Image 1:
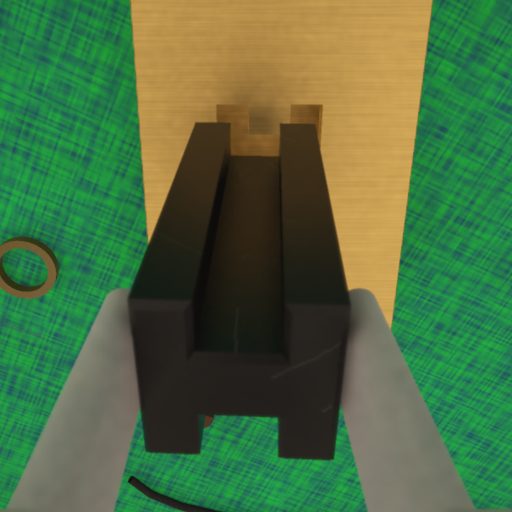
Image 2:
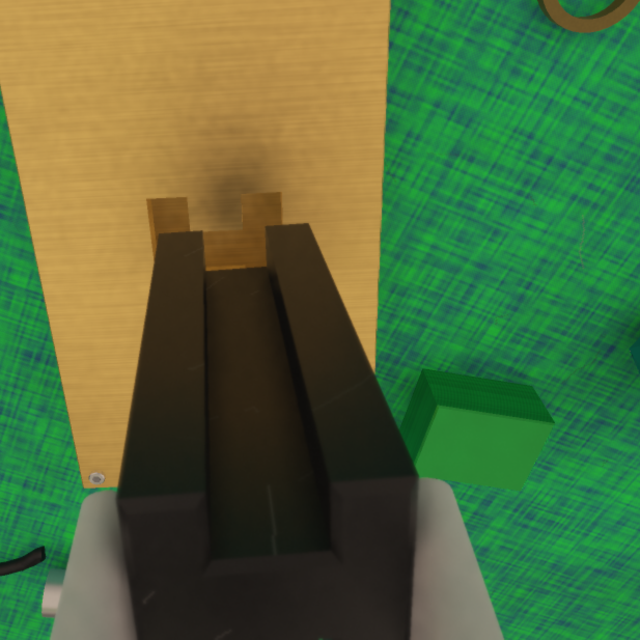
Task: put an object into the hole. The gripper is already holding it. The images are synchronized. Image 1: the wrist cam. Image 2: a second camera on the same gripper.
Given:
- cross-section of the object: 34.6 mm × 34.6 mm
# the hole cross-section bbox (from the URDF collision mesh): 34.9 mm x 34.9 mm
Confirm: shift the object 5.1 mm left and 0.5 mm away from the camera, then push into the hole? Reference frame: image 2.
Not yet. Swing the object's rear end 3° left and 5° away from the camera, pivoting on its leading end. Then make that move, and slide it straight in.
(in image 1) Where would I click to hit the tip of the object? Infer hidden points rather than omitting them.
[254, 176]
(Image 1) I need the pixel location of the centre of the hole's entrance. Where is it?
[268, 155]
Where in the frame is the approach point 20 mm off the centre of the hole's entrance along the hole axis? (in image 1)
[271, 174]
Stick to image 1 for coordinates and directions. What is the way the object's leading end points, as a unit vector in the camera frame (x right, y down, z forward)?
[0.05, -0.47, 0.88]
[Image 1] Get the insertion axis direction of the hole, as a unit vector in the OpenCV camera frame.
[0.00, -0.40, 0.92]
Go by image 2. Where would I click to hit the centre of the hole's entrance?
[218, 255]
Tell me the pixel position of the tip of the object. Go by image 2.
[237, 293]
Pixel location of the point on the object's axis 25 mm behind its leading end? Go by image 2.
[243, 345]
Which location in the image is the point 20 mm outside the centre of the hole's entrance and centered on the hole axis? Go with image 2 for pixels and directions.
[216, 293]
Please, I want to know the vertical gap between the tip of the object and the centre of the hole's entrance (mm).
20.8
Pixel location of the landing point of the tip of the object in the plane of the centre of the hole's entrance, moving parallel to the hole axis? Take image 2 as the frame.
[237, 254]
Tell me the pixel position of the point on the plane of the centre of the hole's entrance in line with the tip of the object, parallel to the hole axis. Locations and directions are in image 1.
[253, 156]
